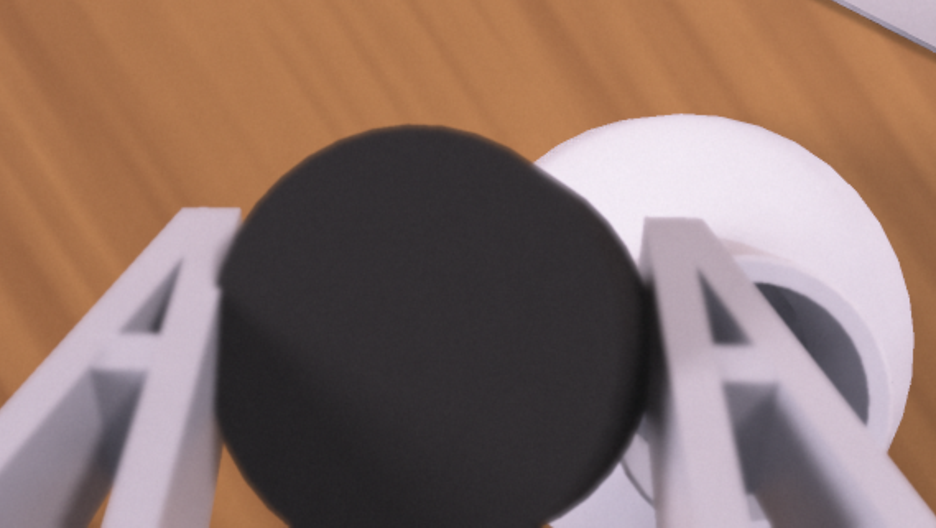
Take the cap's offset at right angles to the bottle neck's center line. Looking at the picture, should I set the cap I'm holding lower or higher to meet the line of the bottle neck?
lower
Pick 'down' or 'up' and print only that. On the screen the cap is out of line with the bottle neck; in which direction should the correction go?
down
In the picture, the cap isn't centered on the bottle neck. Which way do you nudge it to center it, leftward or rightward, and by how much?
Rightward, 20.3 mm
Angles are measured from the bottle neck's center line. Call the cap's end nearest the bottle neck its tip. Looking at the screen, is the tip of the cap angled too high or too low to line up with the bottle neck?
Too low
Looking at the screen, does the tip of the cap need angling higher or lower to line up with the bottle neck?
Higher
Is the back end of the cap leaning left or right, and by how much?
Left, 16°
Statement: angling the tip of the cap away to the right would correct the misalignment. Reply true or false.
false
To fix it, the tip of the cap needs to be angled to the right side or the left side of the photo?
It needs to be angled to the left side.
